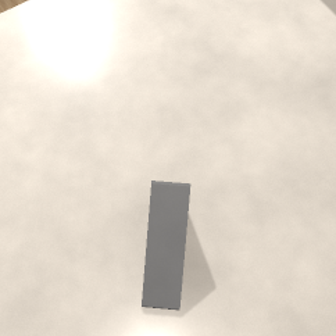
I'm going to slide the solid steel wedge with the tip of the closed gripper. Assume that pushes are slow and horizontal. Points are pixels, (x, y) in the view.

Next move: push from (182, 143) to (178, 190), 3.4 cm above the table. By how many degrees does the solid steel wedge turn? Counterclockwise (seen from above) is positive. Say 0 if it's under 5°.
0
